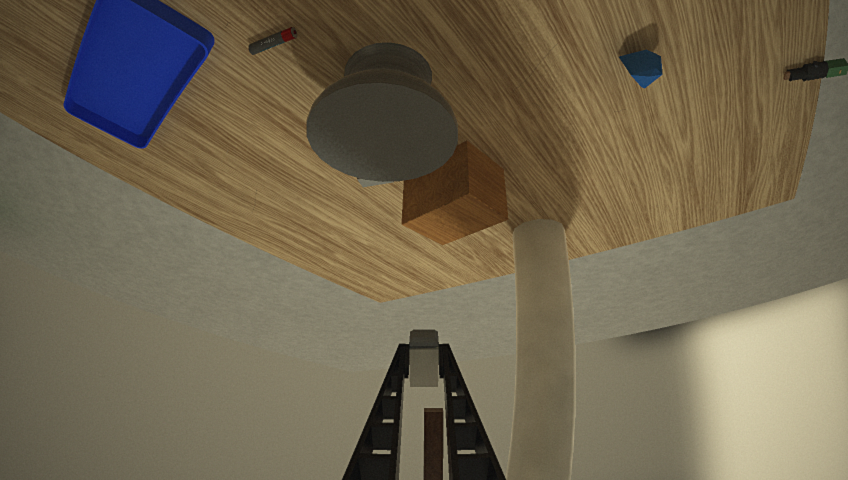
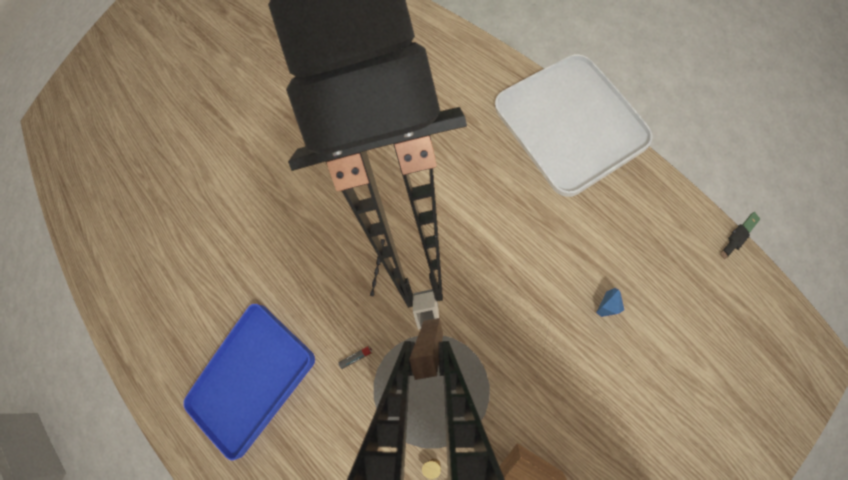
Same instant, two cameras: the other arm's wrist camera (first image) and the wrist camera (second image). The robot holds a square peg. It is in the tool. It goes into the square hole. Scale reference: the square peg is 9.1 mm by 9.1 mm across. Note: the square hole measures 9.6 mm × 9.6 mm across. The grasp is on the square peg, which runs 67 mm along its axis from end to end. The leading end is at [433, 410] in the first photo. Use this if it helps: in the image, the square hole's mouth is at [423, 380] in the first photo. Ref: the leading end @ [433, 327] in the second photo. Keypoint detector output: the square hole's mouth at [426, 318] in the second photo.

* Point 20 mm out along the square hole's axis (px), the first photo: [423, 416]
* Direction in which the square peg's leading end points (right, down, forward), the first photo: [0.00, -0.99, 0.17]
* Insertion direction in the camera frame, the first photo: [0.00, -0.99, -0.17]
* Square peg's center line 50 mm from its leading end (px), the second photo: [426, 354]
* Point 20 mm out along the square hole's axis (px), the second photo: [426, 337]
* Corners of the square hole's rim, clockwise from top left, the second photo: [416, 313], [432, 309], [436, 323], [420, 326]
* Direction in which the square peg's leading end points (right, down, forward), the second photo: [0.08, -0.04, 1.00]
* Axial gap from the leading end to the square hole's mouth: 14.8 mm
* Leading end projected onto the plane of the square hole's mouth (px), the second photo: [432, 313]
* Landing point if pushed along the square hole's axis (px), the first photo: [433, 383]
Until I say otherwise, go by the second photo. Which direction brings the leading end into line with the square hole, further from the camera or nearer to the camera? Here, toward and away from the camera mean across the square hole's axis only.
Further
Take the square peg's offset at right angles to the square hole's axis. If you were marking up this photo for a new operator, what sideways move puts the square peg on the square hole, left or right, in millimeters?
Left, 3.8 mm
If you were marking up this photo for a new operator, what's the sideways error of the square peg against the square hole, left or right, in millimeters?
Right, 3.8 mm
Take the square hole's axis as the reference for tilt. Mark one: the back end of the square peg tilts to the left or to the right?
left
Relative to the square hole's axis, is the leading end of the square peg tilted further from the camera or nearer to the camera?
Further
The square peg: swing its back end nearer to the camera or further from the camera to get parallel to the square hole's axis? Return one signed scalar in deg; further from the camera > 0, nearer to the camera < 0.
19
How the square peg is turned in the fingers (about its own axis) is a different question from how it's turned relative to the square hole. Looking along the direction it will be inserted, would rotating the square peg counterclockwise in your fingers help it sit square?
No
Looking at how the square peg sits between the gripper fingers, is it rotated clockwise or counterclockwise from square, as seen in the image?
Counterclockwise
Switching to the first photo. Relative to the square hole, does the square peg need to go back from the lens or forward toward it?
Back from the lens, 2.5 mm.
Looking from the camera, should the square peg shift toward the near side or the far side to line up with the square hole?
Far side
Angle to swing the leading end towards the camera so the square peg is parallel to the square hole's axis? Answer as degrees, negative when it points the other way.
20
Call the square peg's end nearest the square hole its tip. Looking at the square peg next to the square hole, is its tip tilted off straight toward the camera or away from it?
Its tip is tilted off away from the camera.
